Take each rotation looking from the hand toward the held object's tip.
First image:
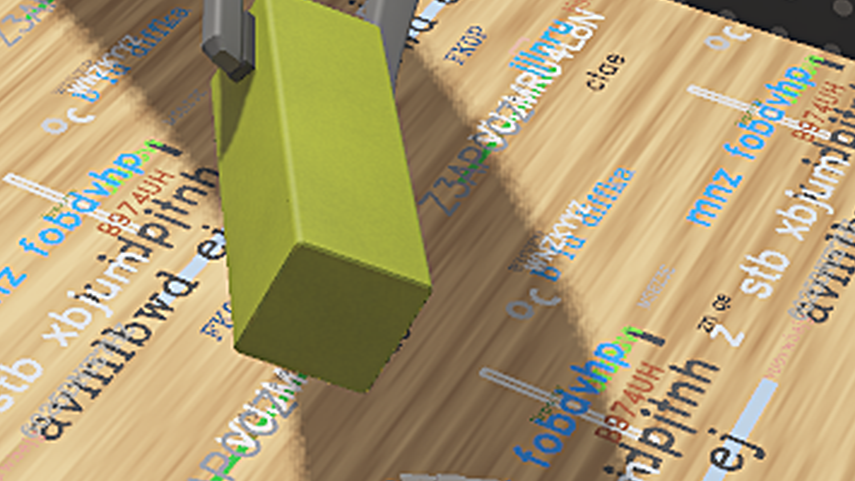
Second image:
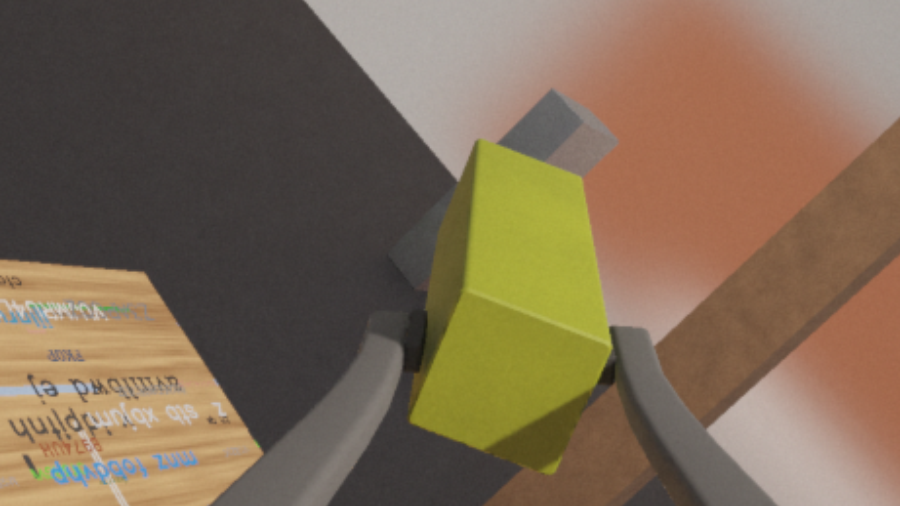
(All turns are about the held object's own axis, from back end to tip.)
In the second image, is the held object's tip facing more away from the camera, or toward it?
Away
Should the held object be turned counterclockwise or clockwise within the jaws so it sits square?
Counterclockwise
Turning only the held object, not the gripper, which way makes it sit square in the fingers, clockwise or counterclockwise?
Counterclockwise
